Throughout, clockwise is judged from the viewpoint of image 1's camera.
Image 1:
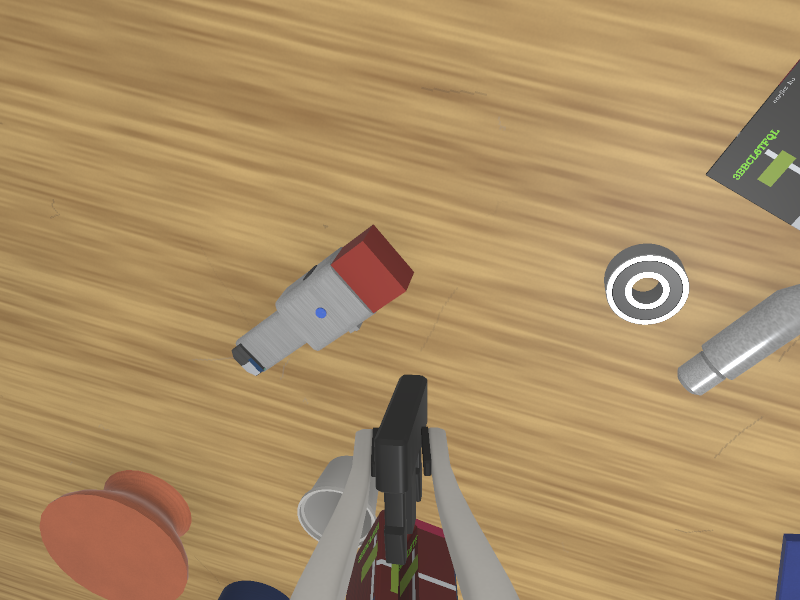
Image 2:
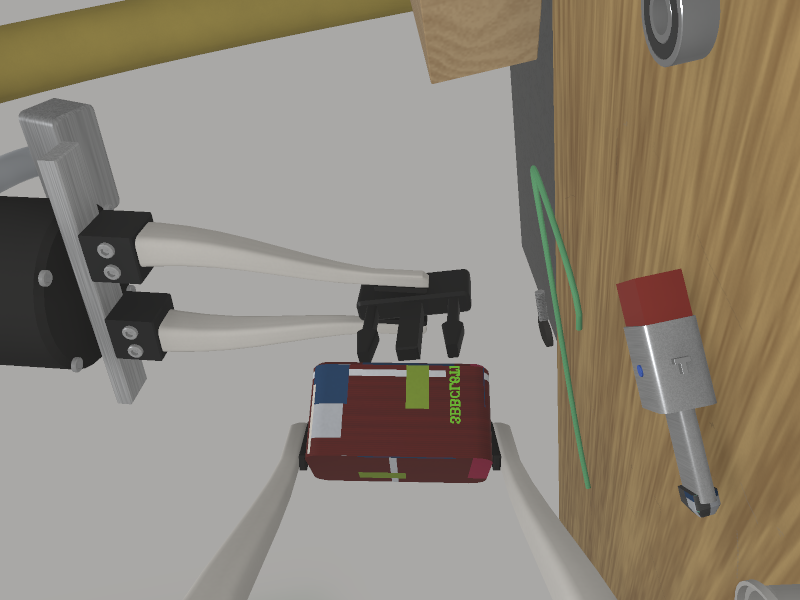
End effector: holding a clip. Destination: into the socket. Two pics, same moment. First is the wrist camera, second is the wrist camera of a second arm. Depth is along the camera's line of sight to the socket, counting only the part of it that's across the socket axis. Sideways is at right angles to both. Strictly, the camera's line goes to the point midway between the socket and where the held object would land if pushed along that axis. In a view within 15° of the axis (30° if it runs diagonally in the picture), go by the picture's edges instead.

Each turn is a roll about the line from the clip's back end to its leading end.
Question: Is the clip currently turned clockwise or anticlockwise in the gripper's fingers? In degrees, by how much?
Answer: 11 degrees clockwise

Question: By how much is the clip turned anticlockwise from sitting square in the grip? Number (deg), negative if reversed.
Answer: -11

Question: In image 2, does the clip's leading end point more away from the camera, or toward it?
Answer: toward
